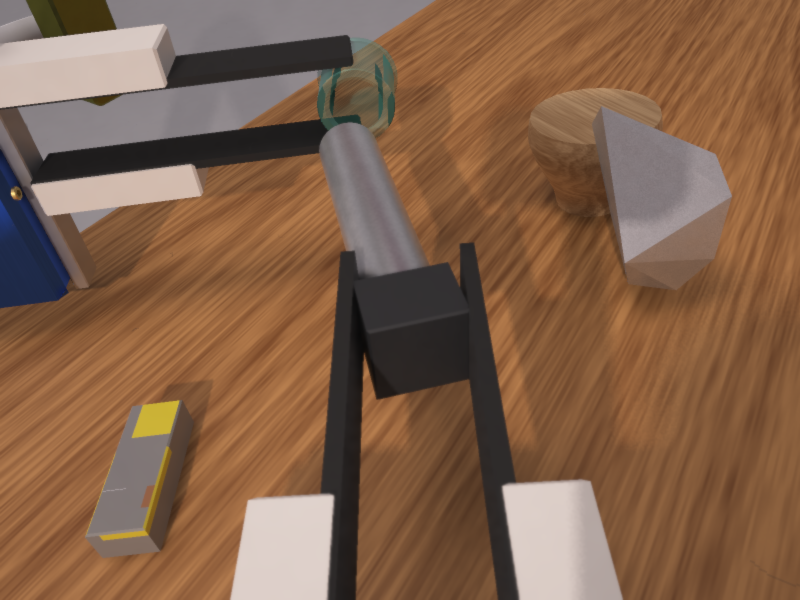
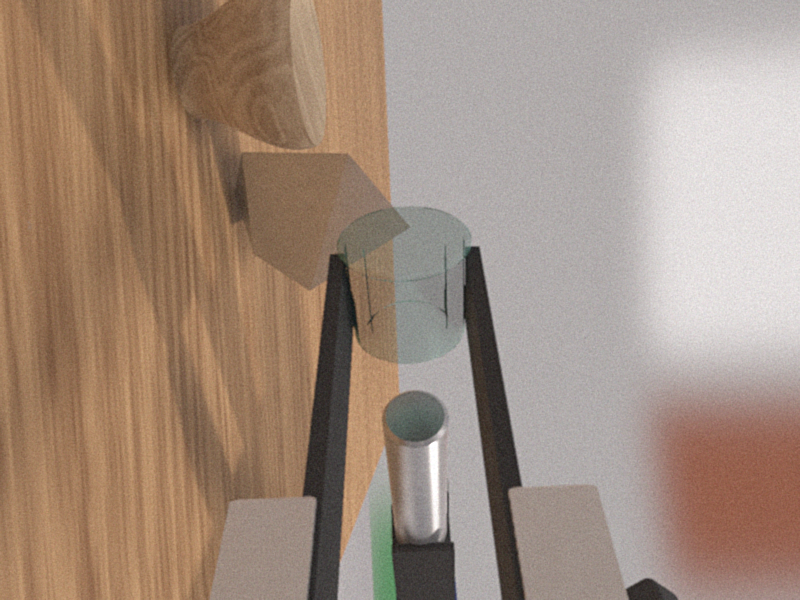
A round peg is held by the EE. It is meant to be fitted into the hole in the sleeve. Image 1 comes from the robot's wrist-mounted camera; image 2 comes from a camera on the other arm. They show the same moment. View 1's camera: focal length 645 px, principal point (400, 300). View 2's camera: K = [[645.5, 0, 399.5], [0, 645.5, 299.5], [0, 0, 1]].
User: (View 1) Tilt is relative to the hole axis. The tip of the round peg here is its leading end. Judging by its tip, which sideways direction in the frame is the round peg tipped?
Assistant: Left

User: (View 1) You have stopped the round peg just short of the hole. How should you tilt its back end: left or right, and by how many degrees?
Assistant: Left, 11°

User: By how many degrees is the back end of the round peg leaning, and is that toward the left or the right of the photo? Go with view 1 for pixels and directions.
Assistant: 11°, toward the right.

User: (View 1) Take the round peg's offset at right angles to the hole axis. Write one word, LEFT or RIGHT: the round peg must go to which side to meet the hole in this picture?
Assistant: RIGHT

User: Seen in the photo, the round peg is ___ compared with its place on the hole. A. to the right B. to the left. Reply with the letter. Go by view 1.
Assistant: B
